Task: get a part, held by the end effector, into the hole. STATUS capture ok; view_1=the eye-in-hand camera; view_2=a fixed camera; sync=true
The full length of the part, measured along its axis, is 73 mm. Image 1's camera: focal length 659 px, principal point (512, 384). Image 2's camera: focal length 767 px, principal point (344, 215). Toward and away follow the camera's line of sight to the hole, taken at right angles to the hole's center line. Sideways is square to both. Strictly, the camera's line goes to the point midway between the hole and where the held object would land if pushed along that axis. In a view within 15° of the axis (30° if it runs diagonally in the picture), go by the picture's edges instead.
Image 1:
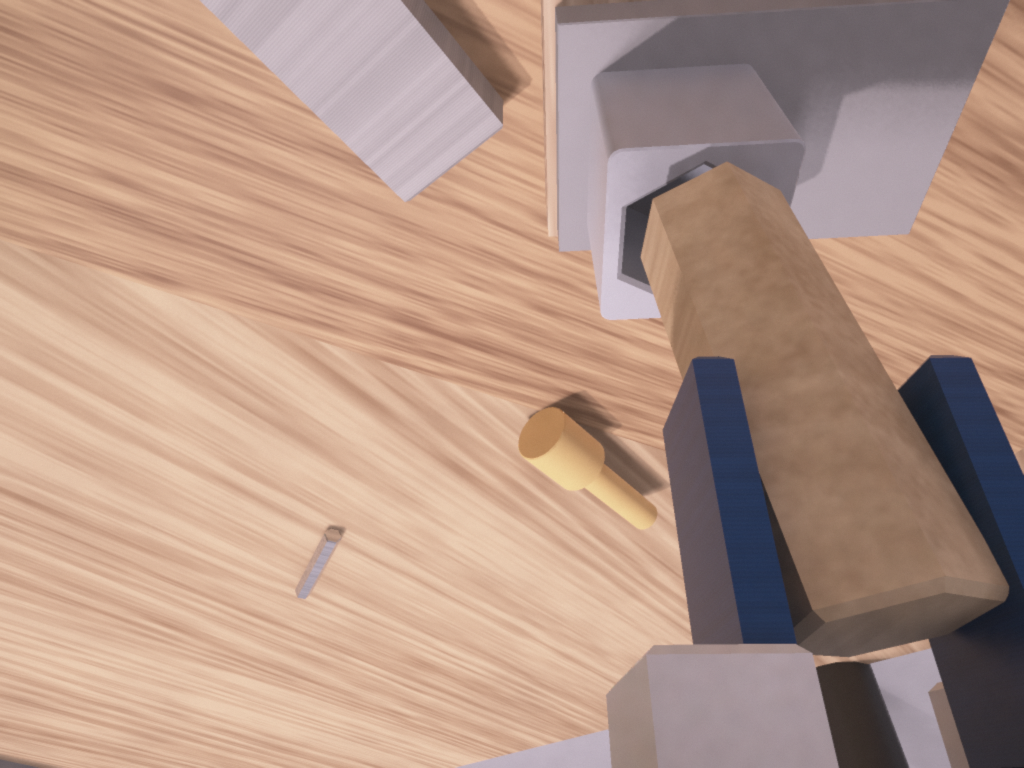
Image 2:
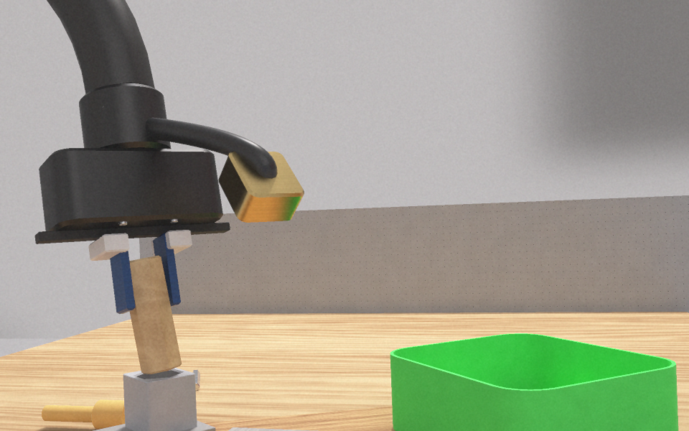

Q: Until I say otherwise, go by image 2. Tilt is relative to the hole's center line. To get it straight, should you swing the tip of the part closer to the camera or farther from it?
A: farther

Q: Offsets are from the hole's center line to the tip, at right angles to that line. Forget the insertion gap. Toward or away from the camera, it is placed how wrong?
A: Too much toward the camera

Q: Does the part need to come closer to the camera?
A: No.

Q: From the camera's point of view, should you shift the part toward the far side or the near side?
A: The far side

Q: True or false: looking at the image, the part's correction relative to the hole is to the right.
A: False

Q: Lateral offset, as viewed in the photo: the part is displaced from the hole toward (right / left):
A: Right

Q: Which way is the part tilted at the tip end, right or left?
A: Right

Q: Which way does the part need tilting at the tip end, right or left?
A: Left

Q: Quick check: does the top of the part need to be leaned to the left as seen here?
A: No.
